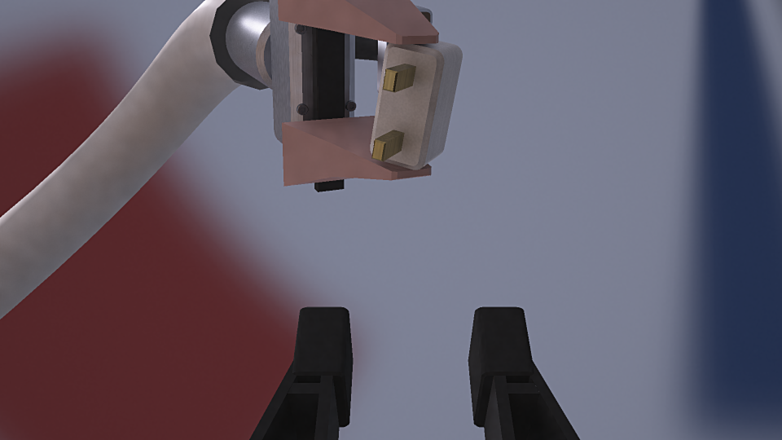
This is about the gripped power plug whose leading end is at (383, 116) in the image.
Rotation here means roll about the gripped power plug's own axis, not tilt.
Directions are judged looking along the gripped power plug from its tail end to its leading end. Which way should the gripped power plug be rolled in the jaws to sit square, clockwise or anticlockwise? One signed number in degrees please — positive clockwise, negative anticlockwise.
8

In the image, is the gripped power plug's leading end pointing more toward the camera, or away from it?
toward
